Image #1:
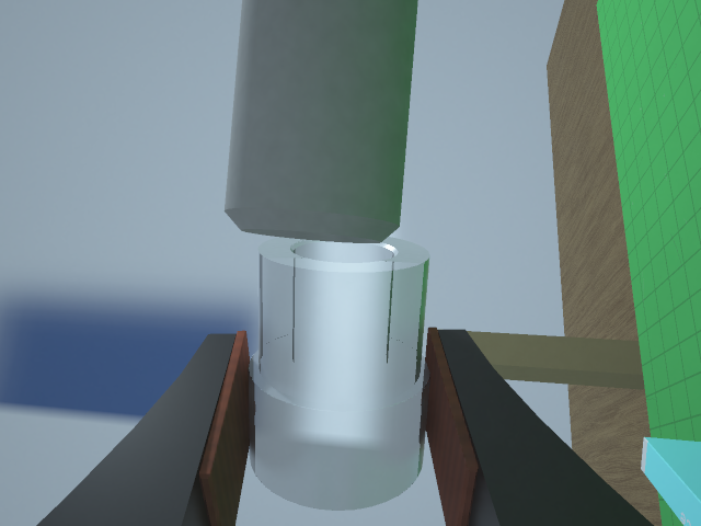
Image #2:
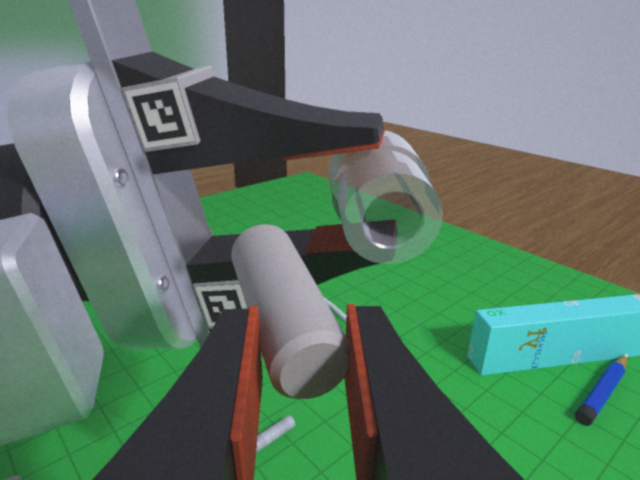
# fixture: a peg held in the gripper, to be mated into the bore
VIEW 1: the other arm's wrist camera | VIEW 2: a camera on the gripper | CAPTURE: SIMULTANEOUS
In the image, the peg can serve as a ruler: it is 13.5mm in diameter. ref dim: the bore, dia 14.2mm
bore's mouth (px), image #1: [344, 249]
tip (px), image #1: [311, 236]
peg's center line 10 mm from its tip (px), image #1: [322, 108]
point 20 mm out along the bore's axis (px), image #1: [349, 99]
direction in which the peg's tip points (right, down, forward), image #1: [-0.08, 1.00, -0.01]
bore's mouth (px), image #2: [393, 220]
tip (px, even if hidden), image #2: [261, 249]
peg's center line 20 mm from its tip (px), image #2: [283, 299]
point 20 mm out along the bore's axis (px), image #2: [411, 264]
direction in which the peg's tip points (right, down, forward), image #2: [-0.31, -0.45, 0.84]
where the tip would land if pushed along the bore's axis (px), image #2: [263, 232]
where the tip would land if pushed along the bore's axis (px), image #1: [309, 334]
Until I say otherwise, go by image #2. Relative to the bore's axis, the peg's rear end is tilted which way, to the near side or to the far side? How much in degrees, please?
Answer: 2° to the far side
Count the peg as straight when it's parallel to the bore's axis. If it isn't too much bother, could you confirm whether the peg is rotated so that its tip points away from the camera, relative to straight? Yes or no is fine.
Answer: No
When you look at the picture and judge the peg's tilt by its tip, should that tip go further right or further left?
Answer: The tip should go further right.
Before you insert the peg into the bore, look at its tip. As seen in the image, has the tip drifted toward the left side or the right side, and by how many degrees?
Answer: The left side, 15 degrees
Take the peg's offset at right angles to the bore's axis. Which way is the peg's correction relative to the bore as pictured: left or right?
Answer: Right
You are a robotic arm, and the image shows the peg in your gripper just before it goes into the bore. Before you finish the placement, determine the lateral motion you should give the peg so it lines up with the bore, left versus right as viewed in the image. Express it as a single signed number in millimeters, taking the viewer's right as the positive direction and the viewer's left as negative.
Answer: +30.9 mm
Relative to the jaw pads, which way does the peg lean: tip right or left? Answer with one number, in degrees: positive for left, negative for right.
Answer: 16
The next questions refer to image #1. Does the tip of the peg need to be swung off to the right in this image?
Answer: Yes.
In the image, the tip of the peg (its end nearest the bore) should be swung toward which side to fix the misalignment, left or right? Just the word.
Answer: right
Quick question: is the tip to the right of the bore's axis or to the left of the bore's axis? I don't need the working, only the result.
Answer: left
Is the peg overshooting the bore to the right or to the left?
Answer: left
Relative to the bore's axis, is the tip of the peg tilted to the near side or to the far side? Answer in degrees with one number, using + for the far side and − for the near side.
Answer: -15
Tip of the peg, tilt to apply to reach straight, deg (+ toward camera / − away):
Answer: -15°
